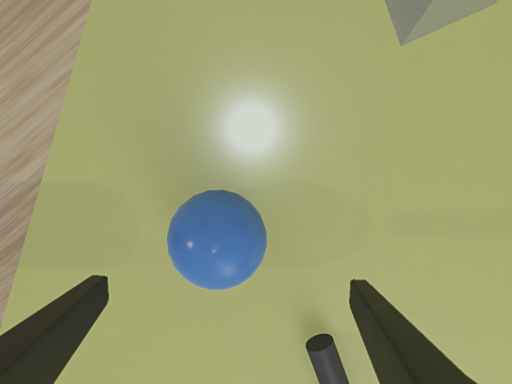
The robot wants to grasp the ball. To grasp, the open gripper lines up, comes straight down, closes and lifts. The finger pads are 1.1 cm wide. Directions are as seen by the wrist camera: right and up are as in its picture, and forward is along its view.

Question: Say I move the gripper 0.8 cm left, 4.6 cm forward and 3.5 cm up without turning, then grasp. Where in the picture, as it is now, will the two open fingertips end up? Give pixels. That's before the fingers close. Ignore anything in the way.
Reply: [126, 188] and [311, 191]

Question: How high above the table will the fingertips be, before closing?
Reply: 3.1 cm

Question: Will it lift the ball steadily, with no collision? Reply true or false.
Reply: false

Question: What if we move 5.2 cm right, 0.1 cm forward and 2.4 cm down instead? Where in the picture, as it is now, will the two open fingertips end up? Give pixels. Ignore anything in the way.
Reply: [256, 356] and [496, 360]

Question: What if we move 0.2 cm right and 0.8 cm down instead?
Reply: [113, 310] and [354, 314]

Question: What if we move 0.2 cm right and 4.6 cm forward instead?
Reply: [148, 265] and [332, 268]

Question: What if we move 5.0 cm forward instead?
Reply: [145, 264] and [326, 266]

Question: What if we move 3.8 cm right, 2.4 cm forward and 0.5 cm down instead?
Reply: [221, 287] and [430, 291]

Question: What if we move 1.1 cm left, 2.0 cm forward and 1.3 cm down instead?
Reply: [99, 308] and [312, 312]
